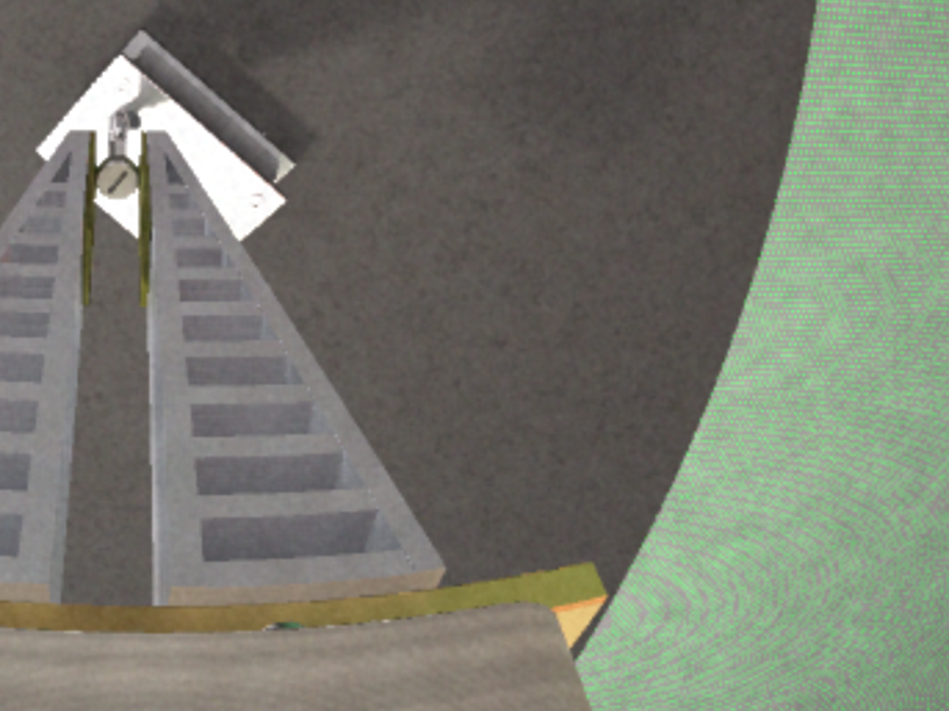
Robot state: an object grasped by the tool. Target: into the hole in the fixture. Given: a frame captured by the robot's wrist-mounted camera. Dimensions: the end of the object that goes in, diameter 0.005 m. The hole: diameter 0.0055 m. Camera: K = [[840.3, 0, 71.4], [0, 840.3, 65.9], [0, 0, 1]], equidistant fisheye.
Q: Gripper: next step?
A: Swing the object's tail end 16° left, pivoting on its leading end. Move the object 3.0 mm right and 1.2 mm down in the image. Then slide it straight in.
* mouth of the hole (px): [131, 121]
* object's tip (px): [118, 118]
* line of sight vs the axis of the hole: 29°
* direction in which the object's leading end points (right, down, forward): [0.05, -0.36, 0.93]
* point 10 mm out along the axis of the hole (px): [120, 138]
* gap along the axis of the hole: 1.9 mm
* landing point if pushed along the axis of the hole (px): [120, 115]
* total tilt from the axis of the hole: 16°
